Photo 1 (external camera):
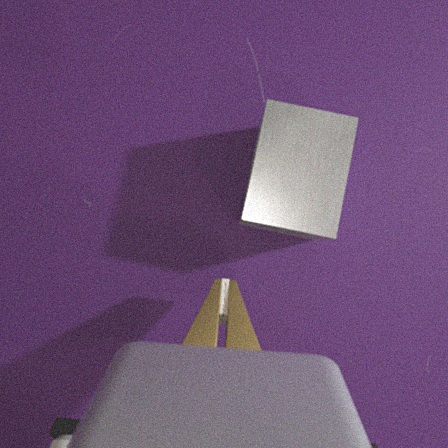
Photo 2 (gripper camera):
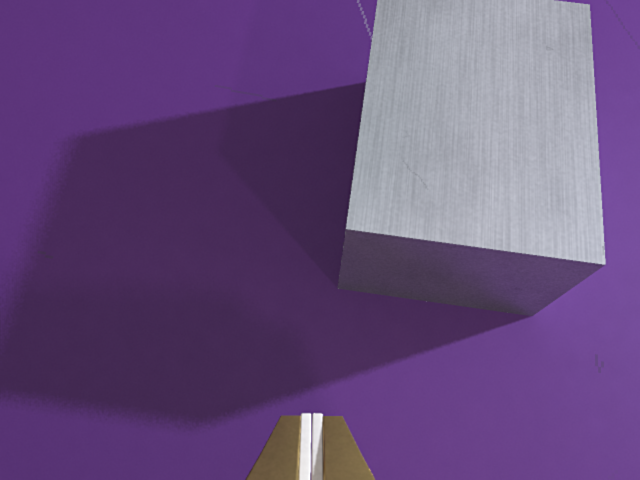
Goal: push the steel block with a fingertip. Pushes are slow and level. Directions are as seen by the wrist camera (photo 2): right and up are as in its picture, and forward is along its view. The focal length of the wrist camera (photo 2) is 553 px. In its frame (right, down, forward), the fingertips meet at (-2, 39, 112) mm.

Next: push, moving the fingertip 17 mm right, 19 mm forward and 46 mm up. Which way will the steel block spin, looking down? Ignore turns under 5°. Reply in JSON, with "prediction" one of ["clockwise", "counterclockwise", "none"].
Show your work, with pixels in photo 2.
The push goes from (311, 433) to (383, 213).
In photo 2, it goes mostly up.
The center of mass is at (458, 152).
The push's line passes left of the center of mass.
Pushing up, left of the center of mass, turns it clockwise.
Answer: {"prediction": "clockwise"}
